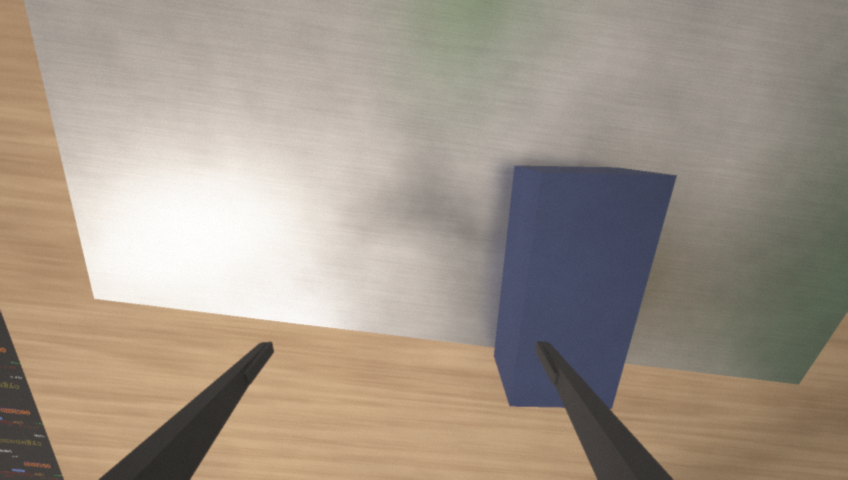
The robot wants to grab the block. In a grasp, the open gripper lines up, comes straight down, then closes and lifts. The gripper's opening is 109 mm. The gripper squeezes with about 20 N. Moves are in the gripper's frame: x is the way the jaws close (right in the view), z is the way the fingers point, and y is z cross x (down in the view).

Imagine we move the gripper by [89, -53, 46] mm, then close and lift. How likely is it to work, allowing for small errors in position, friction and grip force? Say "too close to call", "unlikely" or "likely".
likely

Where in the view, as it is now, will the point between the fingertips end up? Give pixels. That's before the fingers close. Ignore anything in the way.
[584, 197]

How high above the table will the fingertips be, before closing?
26 mm

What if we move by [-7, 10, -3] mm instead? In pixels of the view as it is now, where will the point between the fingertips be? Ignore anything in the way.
[388, 370]

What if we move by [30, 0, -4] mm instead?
[476, 352]

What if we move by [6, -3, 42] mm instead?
[420, 291]
